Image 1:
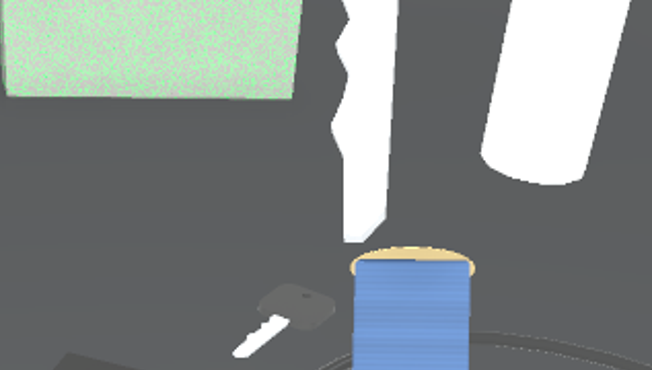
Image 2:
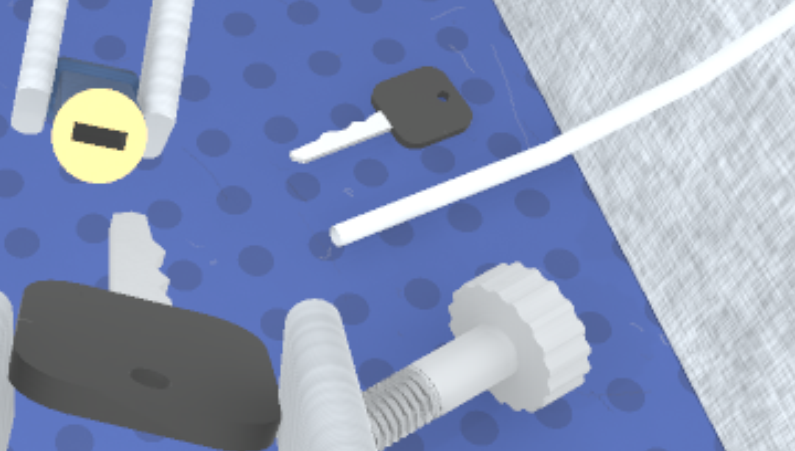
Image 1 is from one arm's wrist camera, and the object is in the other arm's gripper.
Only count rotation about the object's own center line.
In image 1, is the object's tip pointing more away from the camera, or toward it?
Toward
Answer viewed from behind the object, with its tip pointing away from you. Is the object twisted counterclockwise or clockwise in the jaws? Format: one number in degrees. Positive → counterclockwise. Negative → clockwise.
-13
